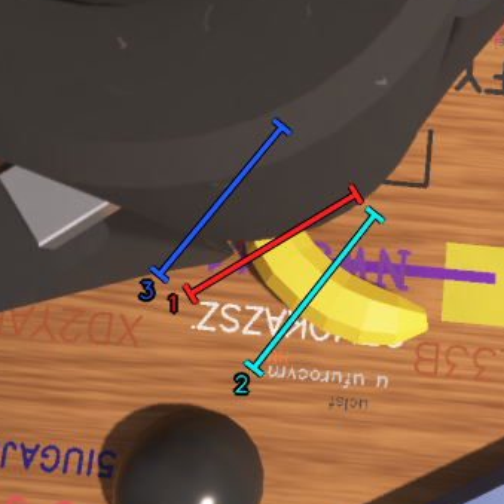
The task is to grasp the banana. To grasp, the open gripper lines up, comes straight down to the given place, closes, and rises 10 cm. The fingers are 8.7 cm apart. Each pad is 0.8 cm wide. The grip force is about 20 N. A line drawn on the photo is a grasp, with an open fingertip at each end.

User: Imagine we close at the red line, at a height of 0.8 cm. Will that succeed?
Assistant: Yes.
